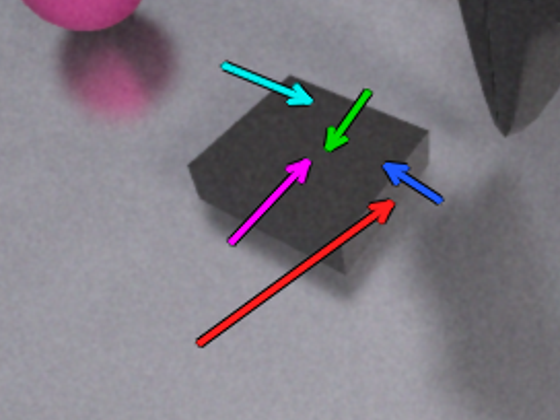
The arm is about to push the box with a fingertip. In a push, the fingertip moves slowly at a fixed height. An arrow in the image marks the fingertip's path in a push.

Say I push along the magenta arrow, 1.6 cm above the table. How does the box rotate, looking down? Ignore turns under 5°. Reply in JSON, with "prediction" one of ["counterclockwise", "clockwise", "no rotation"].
{"prediction": "no rotation"}
